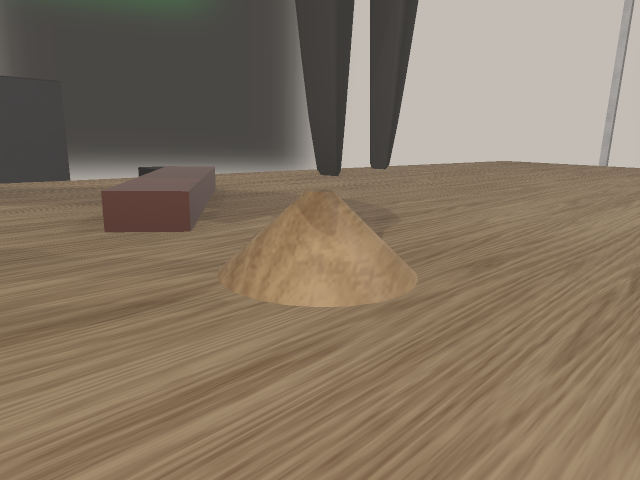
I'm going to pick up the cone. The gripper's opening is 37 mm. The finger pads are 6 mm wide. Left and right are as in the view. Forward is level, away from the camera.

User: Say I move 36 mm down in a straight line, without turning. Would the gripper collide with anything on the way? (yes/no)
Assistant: yes
